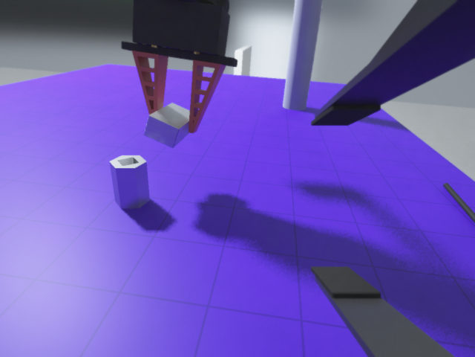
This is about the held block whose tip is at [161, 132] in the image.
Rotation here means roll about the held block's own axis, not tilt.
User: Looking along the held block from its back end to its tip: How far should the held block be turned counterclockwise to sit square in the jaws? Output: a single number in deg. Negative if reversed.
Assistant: -15
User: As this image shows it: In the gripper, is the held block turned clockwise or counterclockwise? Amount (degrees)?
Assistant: Clockwise, 15 degrees
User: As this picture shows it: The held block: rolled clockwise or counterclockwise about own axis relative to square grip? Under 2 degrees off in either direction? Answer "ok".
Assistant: Clockwise
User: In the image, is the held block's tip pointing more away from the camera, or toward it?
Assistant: Toward
